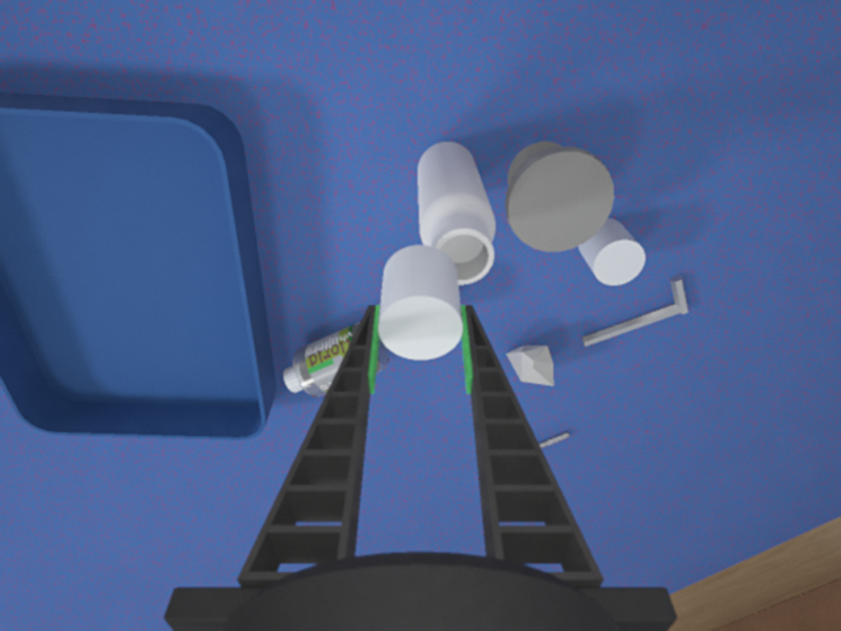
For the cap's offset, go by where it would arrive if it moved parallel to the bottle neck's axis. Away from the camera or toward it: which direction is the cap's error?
Away from the camera.
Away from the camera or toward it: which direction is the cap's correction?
Toward the camera.
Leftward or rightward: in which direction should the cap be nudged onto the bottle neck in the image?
Rightward
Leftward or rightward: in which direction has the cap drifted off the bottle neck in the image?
Leftward
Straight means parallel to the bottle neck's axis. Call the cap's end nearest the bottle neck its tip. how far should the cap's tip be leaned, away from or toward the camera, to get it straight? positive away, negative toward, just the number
+6°
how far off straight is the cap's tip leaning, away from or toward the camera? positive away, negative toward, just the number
-6°
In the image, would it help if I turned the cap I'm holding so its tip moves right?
No
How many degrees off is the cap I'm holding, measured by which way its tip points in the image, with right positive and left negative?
2°
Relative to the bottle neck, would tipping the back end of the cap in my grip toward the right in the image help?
Yes
